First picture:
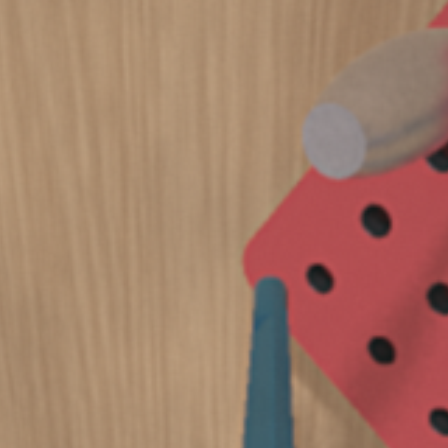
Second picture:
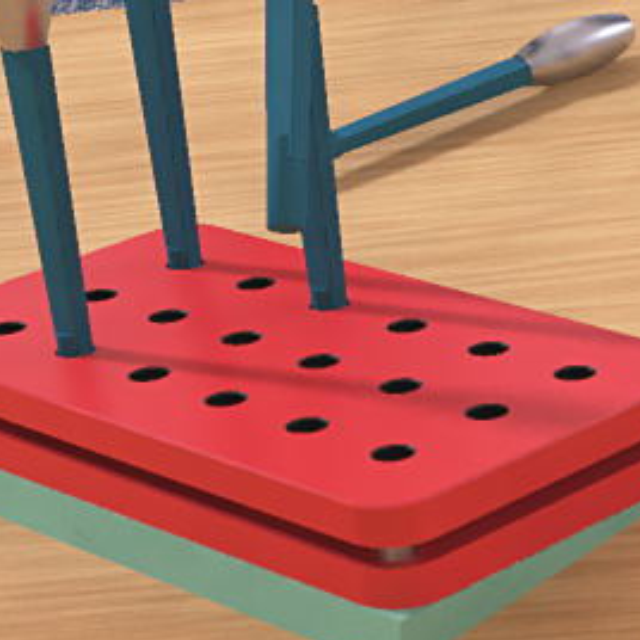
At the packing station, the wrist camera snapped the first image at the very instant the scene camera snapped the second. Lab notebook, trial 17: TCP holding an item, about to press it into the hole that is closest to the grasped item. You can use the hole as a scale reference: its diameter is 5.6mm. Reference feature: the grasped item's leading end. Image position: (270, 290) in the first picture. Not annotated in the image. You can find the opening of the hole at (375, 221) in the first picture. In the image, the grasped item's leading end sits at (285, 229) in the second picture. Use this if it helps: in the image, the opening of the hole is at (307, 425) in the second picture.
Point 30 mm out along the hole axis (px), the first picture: (278, 291)
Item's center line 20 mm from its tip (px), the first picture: (269, 360)
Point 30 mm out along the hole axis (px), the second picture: (279, 212)
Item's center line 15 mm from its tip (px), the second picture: (287, 116)
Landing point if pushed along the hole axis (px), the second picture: (312, 431)
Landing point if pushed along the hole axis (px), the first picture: (362, 224)
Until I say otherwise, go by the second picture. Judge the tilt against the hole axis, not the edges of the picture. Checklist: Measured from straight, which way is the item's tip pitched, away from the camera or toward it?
The tip is pitched 32° toward the camera.
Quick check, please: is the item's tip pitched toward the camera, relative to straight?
Yes
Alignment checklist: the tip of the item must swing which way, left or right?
right
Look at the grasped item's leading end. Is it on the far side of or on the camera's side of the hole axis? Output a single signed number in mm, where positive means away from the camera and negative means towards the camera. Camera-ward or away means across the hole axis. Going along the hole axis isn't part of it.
-2.7
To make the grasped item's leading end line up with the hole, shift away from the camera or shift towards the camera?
Away
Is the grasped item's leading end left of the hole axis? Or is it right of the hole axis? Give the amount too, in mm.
0.5 mm right
